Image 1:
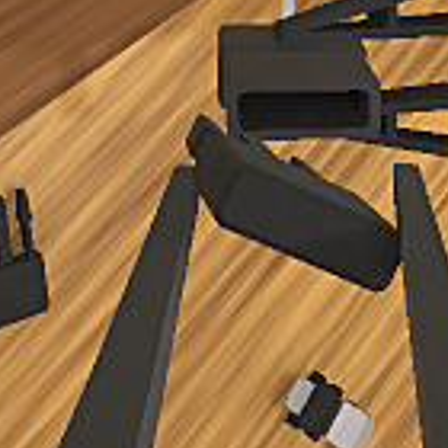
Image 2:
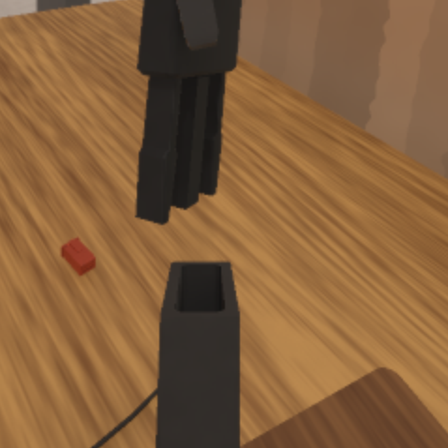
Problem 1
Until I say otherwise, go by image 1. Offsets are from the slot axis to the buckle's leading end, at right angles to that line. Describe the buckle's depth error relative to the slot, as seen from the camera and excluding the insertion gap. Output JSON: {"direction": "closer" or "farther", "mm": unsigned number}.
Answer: {"direction": "farther", "mm": 2.0}
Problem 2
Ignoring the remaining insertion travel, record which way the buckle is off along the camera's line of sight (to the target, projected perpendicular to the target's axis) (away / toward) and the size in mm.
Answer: Away, 2.0 mm
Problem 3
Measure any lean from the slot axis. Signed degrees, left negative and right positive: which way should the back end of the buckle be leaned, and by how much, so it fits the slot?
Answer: -10°
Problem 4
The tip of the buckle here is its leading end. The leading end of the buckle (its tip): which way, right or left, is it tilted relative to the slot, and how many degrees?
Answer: Left, 10°
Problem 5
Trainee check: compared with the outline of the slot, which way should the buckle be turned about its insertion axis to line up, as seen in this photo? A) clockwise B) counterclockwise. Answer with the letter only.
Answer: B
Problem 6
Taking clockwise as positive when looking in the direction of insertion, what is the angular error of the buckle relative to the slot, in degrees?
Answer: 27°
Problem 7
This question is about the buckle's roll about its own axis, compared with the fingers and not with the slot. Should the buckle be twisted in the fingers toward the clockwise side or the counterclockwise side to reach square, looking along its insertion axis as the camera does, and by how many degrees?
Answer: the counterclockwise side, 27 degrees
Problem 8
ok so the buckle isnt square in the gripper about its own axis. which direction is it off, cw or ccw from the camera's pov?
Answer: cw
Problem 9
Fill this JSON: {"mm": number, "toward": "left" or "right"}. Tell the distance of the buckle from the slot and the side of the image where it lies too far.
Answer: {"mm": 12.4, "toward": "left"}
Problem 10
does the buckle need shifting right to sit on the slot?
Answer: yes
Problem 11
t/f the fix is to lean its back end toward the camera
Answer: false
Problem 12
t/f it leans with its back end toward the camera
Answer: true
